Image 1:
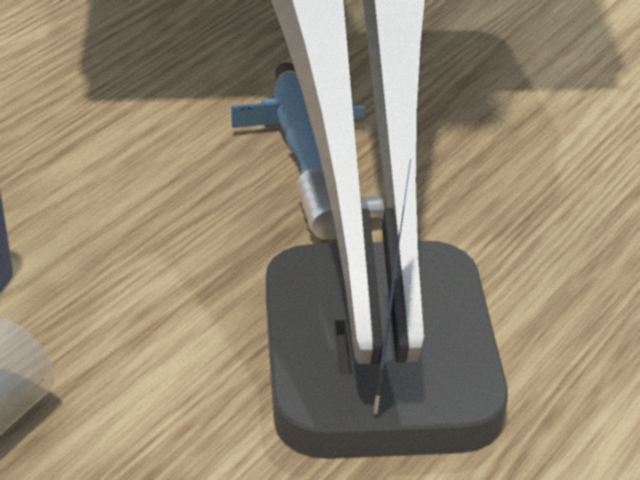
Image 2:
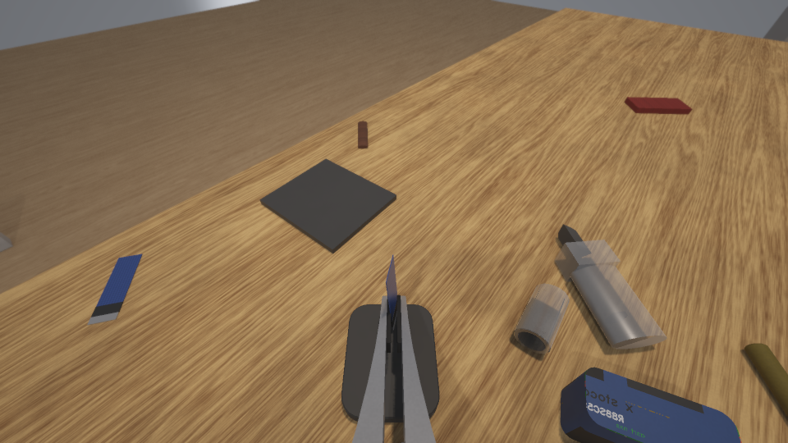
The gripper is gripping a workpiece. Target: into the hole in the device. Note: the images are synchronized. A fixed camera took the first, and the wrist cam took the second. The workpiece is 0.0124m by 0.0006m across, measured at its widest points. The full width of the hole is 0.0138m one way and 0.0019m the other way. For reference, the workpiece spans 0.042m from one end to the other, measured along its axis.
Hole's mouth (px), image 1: (343, 345)
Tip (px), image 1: (378, 387)
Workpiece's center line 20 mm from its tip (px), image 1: (391, 296)
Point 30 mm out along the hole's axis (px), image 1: (349, 209)
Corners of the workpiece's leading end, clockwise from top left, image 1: (380, 363), (384, 363), (377, 413), (373, 413)
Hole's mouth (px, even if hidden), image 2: (406, 344)
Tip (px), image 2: (395, 318)
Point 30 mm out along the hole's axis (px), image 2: (409, 311)
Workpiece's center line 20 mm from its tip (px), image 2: (393, 297)
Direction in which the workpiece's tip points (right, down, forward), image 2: [0.06, 0.67, 0.74]
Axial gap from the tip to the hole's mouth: 1.1 mm
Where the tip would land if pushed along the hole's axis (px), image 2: (395, 319)
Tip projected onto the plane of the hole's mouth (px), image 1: (378, 392)

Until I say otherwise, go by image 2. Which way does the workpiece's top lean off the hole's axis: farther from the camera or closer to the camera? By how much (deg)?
2° closer

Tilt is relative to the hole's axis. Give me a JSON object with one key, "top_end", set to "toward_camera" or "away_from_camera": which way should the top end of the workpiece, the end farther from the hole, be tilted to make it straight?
{"top_end": "away_from_camera"}

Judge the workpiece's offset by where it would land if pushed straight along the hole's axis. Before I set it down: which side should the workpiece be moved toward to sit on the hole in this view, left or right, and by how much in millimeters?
Right, 5.5 millimeters

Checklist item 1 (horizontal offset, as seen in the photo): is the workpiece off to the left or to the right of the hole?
Left

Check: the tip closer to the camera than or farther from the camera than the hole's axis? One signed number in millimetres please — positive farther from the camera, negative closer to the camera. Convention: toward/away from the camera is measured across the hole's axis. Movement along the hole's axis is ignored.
11.5

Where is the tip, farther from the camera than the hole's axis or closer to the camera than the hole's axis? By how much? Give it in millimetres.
11.5 mm farther

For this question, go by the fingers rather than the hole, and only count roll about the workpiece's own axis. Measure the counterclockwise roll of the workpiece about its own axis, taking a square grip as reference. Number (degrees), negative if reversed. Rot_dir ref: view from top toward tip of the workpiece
-12

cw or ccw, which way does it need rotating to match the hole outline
ccw

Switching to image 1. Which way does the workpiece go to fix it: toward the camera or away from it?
Away from the camera, 11.0 mm.

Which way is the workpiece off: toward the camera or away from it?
Toward the camera, 11.0 mm.
